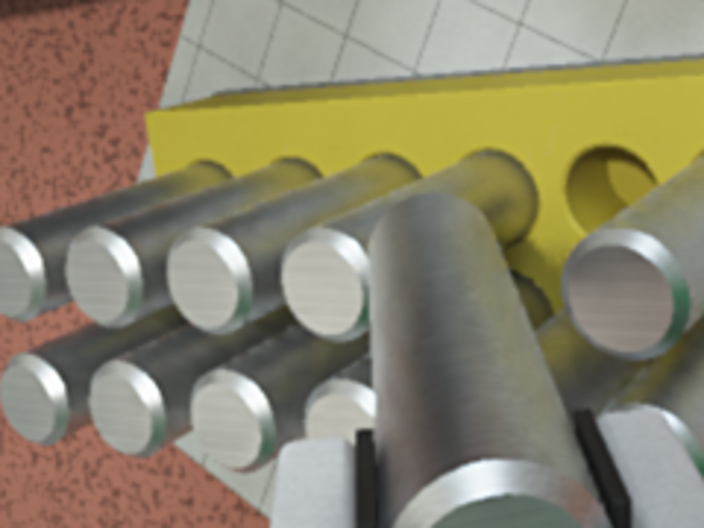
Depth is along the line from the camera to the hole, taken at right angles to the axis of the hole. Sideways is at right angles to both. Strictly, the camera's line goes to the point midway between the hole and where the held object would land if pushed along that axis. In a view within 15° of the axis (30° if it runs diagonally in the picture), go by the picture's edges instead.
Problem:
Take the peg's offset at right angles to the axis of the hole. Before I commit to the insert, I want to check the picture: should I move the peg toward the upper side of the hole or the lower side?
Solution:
Move it toward the lower side in the picture.
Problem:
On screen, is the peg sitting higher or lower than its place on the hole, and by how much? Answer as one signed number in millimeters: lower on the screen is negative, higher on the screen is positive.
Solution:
+8.2 mm
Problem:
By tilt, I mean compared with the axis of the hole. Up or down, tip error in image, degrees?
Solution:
Up 19°
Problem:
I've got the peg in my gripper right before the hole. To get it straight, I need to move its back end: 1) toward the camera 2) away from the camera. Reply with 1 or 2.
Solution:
2
